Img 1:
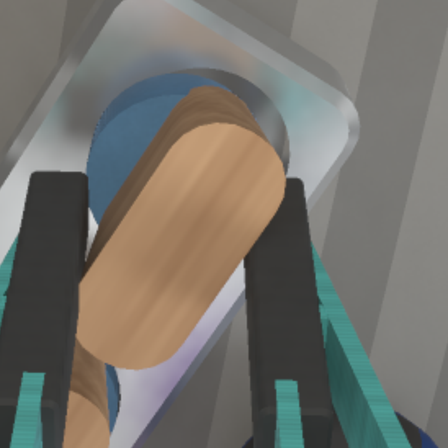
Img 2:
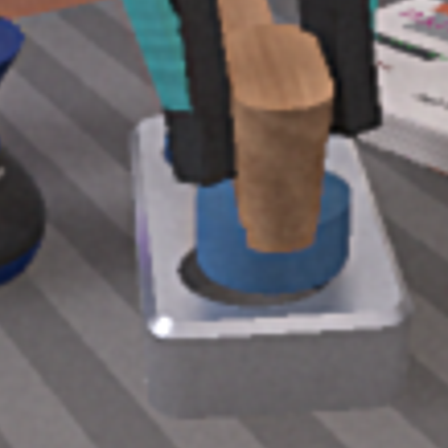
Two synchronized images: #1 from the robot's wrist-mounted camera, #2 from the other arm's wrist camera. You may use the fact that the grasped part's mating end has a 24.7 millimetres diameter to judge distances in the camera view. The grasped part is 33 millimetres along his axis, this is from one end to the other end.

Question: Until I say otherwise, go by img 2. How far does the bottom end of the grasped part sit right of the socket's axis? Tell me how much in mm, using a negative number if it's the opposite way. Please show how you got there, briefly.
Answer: Leading end at (272, 258), socket at (255, 268)
Gap along the axis ≈ 0.6 mm
Pushed straight in, it lands at (272, 262)
Its miss has a component of 16.3 px right
Scale that way ≈ 6.19 px/mm
Offset = 16.3 / 6.19 = 2.6 mm
Final answer: 2.6
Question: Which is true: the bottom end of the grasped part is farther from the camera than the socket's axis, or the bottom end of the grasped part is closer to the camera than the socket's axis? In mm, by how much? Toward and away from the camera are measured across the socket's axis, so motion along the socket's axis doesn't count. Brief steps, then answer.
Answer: Img 2: leading end at (272, 258), socket at (255, 268)
Img 1: leading end at (177, 154), socket at (200, 153)
Let g be the gap along the axis, d the offset away from img 2's camera, and s the offset to the right in img 2
s ≈ 2.6 mm
In img 2 it looks 1.5 mm out along the axis: 0.88 g + 0.48 d = 1.5
In img 1 it looks -3.3 mm across the axis (right is positive): -0.65 d - 0.76 s = -3.3
Solving: g = 0.6 mm, d = 2.0 mm
Final answer: 2.0 mm farther
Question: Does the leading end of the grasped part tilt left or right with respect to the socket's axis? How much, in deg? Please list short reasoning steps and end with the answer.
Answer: Leading end at (272, 258)
30 mm back along its center line: (275, 85)
If it were straight, that would be at (275, 85)
The difference has a component of 0.0 px right
At about 6.66 px/mm, that's 0.0 / 6.66 = 0.0 mm
Its back end leans asin(0.0 / 30) = 0° that way
Final answer: 0°
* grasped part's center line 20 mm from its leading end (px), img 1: (176, 207)
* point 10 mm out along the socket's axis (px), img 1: (201, 178)
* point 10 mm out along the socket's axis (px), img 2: (256, 212)
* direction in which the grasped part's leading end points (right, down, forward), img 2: [0.08, 0.79, 0.60]
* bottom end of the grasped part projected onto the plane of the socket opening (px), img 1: (177, 152)
